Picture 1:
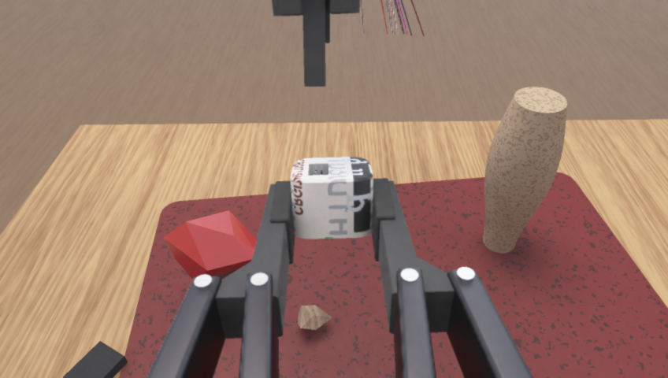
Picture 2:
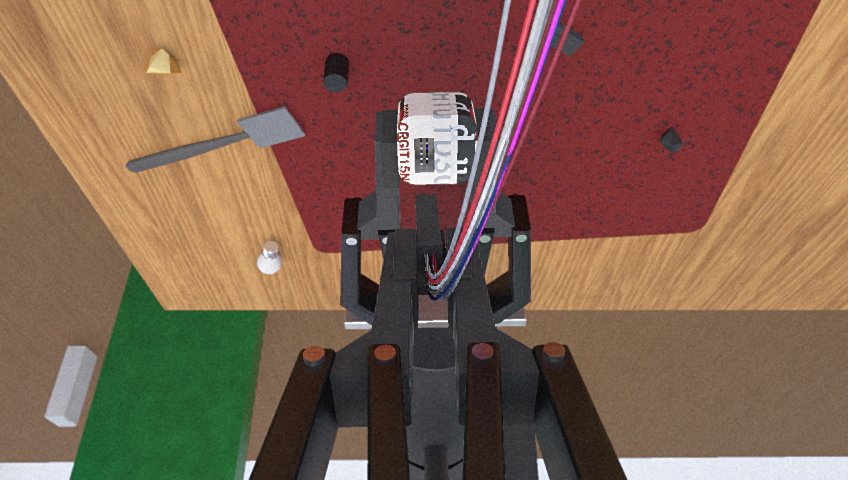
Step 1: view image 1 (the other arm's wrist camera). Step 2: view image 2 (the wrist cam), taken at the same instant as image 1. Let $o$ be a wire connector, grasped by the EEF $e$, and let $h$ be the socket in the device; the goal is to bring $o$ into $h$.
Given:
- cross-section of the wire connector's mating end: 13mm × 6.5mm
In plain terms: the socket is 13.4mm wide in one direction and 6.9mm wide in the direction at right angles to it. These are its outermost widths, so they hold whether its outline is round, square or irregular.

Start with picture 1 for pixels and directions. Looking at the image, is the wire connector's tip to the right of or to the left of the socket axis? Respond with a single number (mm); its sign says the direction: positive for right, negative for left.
0.0

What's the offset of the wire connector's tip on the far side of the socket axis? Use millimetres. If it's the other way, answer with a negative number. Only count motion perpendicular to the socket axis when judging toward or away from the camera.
-4.1

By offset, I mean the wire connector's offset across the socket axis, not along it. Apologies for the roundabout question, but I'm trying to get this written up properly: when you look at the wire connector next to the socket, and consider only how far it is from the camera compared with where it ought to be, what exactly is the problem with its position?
It's too close to the camera

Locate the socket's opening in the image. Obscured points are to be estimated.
(318, 169)

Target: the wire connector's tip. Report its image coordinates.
(315, 83)

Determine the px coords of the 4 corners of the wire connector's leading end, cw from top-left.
(305, 80), (325, 80), (325, 86), (304, 86)

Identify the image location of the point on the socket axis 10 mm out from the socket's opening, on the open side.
(317, 141)

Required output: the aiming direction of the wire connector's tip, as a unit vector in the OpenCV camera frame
[0.00, 0.93, 0.36]

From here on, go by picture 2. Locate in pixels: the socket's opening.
(424, 155)

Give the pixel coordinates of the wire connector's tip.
(426, 211)

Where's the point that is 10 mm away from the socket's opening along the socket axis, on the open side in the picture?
(424, 169)

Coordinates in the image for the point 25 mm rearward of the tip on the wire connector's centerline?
(429, 260)

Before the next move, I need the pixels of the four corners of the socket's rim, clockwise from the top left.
(413, 138), (434, 137), (434, 172), (414, 172)

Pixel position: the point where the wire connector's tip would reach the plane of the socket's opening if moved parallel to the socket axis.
(424, 166)

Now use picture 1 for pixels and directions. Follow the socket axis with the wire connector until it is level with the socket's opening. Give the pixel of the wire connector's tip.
(318, 172)
